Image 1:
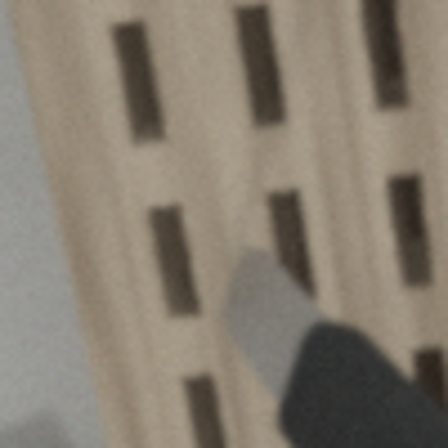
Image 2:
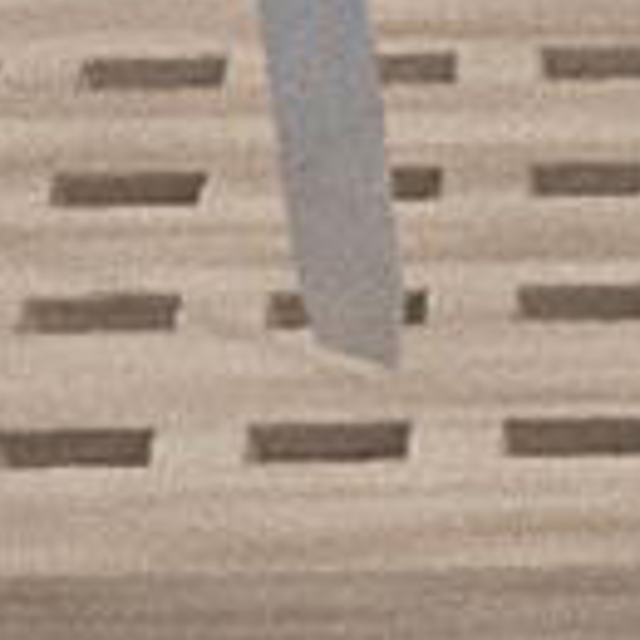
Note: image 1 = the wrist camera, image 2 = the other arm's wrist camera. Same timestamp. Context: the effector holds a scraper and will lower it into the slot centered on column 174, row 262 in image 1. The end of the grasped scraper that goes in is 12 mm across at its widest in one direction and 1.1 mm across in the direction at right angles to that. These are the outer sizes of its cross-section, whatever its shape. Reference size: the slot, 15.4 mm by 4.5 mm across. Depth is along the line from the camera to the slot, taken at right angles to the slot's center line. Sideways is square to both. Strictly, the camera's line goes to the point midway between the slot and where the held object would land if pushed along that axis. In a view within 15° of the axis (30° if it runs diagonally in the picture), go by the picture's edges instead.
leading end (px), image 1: x=234, y=278
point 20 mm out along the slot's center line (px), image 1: x=146, y=311
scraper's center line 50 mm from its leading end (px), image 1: x=339, y=404
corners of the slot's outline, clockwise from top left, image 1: x=146, y=208, x=179, y=204, x=201, y=315, x=168, y=319
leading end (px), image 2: x=358, y=357
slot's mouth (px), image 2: x=325, y=440
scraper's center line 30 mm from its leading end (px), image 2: x=322, y=70
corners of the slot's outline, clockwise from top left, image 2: x=246, y=422, x=411, y=419, x=406, y=458, x=239, y=462
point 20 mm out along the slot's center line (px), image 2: x=282, y=306
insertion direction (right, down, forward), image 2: [0.02, 0.62, 0.78]
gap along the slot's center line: 2 mm
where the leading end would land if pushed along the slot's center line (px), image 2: x=362, y=371
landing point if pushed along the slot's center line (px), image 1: x=236, y=273
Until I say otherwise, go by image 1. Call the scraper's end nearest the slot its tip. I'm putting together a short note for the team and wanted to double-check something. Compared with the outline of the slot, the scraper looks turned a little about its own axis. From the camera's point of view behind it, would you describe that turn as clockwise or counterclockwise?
Clockwise
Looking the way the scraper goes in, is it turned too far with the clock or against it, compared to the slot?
With it
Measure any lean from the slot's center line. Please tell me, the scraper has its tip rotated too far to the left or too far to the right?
Too far to the left.
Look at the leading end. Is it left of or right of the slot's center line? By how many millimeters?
right, 8 mm
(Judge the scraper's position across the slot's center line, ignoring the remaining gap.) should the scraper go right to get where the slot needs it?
no
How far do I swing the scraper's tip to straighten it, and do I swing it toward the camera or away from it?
11.2°, toward the camera
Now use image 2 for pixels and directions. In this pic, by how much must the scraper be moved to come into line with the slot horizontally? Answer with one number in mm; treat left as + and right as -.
+5 mm
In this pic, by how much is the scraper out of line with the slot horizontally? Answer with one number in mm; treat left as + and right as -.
-5 mm
